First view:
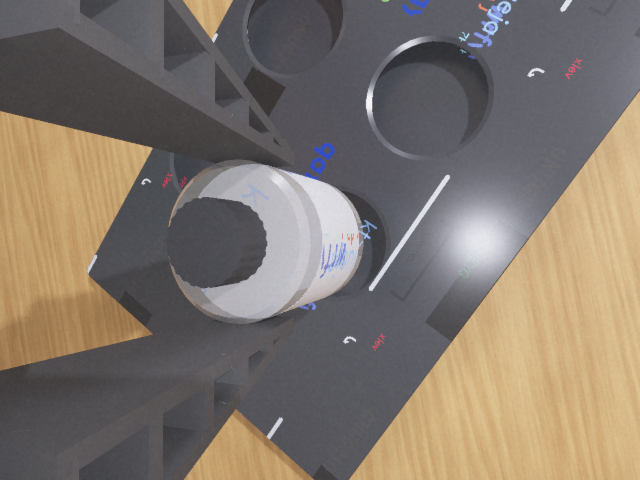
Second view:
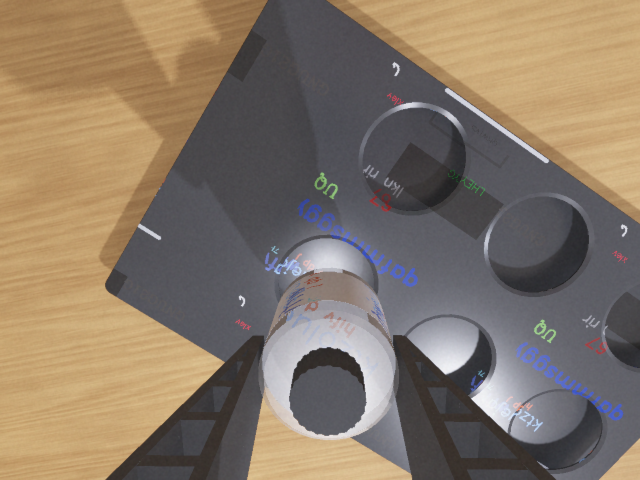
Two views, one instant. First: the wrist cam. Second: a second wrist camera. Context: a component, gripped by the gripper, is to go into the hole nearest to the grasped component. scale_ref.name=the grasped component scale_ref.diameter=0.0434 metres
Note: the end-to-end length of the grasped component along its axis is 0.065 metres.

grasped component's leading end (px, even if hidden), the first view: (307, 240)
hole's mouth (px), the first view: (332, 243)
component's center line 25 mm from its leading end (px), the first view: (277, 240)
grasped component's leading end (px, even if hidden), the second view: (329, 317)
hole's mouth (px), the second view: (326, 285)
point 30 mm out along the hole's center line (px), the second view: (326, 308)
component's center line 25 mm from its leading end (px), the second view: (328, 342)
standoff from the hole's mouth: 35.6 mm
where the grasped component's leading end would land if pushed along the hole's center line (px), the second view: (329, 288)
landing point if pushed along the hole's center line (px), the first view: (335, 240)

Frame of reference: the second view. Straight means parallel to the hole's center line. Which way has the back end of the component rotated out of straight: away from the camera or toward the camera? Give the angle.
Toward the camera, 2°

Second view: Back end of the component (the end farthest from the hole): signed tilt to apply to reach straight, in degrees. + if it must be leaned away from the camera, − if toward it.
2°

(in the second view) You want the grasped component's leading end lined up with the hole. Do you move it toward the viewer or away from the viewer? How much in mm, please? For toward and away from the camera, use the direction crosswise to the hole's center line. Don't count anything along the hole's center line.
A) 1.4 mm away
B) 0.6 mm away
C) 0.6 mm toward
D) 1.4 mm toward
D

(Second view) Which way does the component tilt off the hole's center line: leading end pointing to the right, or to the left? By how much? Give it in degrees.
right, 1°

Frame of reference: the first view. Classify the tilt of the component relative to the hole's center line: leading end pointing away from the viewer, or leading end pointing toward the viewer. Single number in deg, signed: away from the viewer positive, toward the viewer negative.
-2

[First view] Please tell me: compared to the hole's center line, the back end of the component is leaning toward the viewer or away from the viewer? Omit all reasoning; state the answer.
away

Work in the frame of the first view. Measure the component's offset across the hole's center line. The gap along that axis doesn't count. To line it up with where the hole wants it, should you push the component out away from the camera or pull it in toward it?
Push out
